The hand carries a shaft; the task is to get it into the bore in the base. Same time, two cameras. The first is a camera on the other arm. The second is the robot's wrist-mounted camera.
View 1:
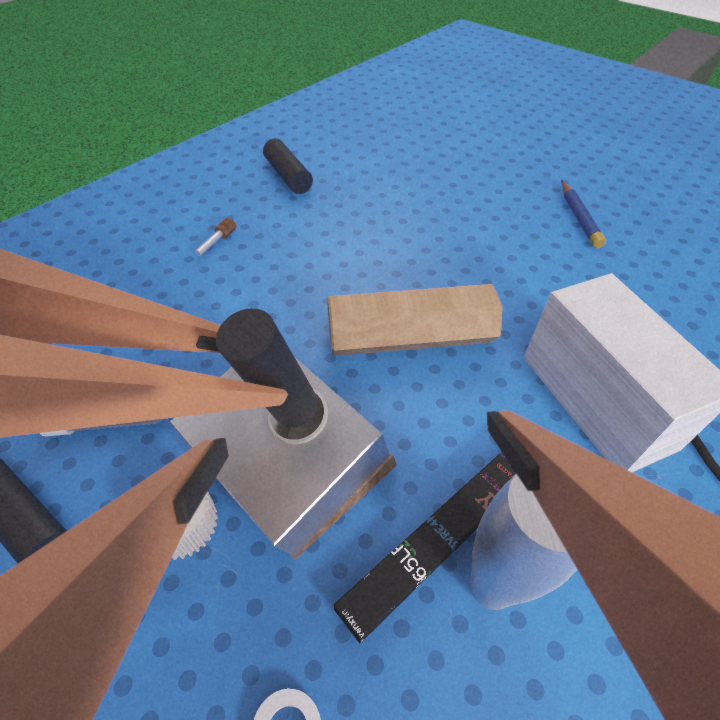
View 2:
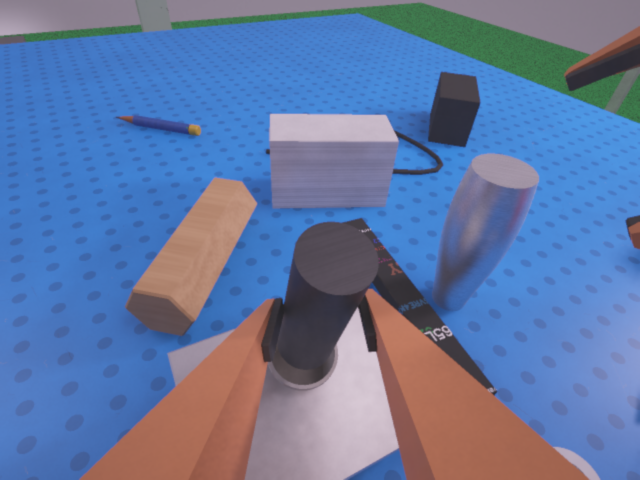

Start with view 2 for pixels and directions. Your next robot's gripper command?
It's lined up and straight, so guide it straight in.
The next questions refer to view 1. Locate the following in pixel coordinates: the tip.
x=295, y=405
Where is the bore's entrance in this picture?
x=297, y=413
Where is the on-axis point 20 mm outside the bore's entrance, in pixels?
x=285, y=396
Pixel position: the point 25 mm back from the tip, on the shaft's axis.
x=278, y=382
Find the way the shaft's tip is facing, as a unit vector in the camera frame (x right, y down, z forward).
[0.17, 0.48, 0.86]
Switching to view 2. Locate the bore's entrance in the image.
x=303, y=351
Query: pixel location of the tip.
x=305, y=341
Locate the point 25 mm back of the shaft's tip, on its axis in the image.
x=314, y=316
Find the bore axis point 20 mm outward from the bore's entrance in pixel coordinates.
x=309, y=334
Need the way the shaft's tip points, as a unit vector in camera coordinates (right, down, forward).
[-0.16, 0.56, 0.81]
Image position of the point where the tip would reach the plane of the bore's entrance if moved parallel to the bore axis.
x=302, y=348
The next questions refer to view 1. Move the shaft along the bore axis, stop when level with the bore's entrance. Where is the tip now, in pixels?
x=299, y=412
